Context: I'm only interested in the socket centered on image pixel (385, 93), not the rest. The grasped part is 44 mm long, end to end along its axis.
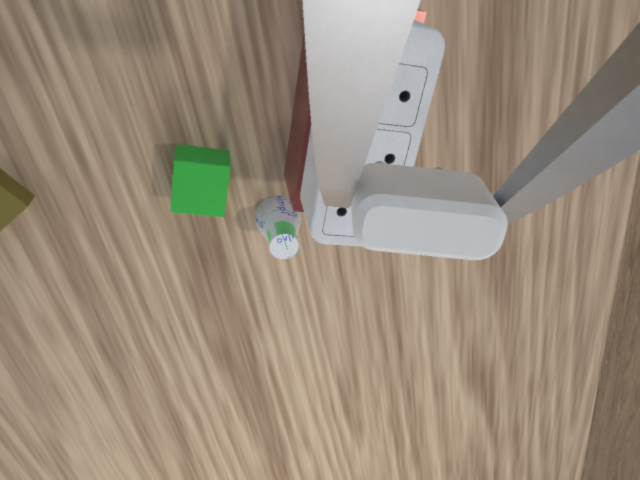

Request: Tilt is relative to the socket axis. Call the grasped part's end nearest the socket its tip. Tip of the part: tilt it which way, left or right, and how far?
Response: 10° to the left
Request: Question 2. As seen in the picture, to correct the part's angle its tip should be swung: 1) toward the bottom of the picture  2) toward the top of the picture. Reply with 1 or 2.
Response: 2
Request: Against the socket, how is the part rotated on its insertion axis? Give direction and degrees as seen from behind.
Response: Anticlockwise 3°
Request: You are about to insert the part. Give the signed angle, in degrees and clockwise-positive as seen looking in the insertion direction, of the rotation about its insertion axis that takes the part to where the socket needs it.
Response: +3°
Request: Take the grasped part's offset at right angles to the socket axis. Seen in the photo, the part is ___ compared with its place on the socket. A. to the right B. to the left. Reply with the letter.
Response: B
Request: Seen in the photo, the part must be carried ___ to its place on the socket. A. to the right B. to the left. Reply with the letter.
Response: A
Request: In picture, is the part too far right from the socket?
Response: No
